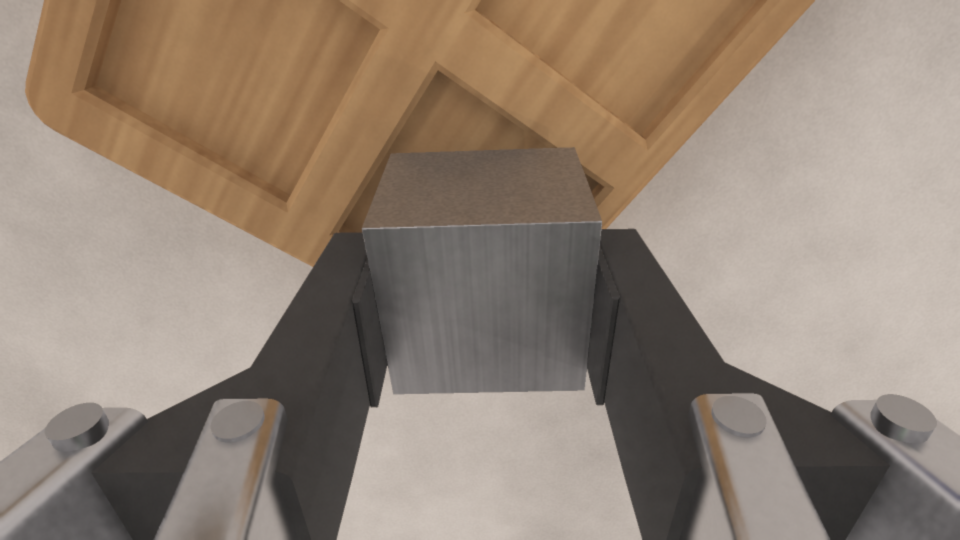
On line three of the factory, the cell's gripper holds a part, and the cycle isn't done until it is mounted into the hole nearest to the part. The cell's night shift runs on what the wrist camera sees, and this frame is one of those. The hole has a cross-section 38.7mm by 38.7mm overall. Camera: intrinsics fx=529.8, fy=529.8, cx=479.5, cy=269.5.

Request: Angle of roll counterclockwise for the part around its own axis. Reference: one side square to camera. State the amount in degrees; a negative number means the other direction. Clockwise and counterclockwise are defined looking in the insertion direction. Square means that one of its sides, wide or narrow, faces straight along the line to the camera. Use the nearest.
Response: 2
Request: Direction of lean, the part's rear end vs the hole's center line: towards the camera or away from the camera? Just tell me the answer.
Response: away
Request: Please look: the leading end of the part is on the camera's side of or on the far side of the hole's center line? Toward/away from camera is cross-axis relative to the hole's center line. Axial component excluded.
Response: far side
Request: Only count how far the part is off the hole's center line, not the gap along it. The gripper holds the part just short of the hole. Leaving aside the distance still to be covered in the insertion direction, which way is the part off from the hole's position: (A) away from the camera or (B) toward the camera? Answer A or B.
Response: A
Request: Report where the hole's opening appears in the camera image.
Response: (468, 212)
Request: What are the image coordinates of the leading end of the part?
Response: (485, 229)
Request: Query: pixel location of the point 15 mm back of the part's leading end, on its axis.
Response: (485, 273)
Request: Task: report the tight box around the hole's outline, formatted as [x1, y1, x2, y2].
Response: [336, 71, 605, 320]
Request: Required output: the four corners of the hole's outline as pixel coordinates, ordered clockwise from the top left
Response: (437, 71), (605, 189), (491, 320), (336, 234)
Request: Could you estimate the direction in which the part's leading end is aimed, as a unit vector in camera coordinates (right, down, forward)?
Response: [0.01, -0.56, 0.83]
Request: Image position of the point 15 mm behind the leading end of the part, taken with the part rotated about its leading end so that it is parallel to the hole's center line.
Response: (486, 270)
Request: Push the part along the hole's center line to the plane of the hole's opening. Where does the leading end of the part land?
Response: (485, 221)
